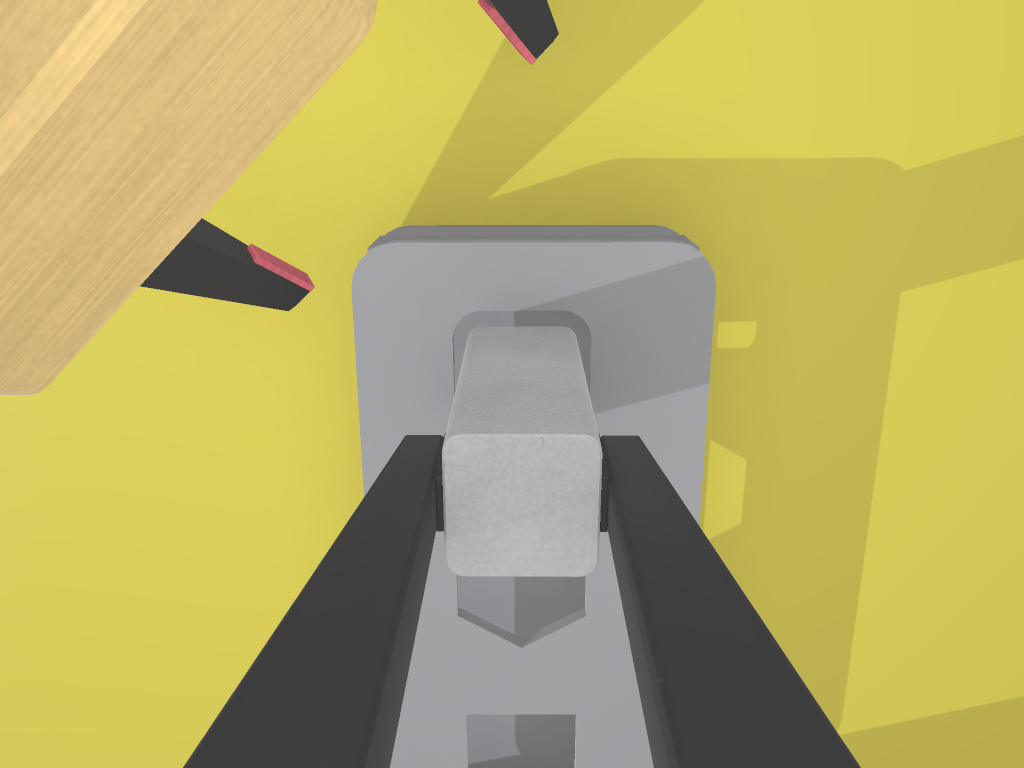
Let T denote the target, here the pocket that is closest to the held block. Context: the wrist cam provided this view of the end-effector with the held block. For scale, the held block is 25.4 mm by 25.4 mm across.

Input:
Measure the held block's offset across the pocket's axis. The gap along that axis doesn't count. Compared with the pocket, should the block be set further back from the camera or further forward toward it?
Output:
Further back
